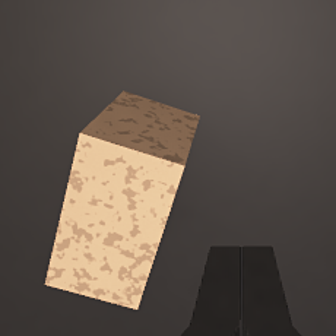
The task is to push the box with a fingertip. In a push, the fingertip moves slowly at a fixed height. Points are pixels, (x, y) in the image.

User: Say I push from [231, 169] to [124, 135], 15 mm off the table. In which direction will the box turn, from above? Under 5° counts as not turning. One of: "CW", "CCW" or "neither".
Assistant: CCW
